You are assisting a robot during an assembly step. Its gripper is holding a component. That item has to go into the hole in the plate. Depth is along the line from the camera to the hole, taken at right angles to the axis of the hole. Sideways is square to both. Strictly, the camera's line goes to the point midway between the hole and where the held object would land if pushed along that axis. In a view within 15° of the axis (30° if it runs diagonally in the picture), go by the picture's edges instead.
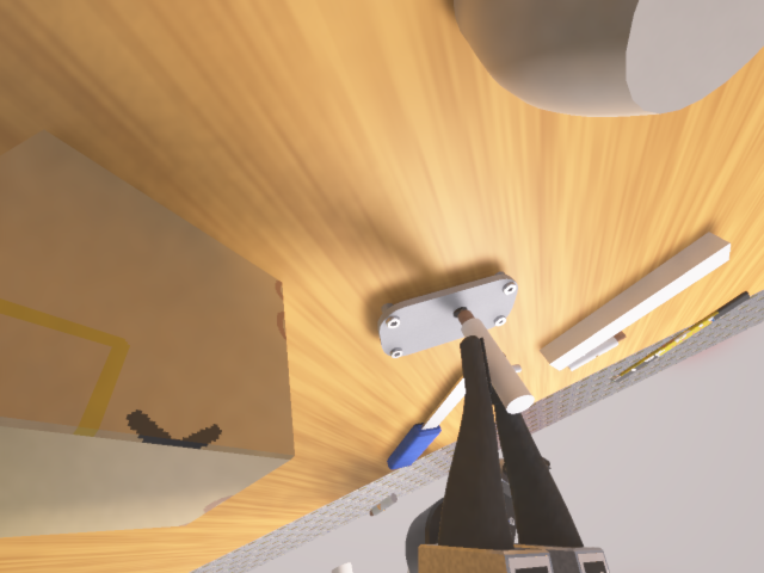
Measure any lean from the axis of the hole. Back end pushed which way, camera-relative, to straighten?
Away from the camera.
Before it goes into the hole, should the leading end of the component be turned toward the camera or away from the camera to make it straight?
toward
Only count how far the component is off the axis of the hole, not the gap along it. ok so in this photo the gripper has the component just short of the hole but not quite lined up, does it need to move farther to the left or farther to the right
farther to the left
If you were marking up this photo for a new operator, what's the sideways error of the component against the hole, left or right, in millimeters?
Right, 0.8 mm
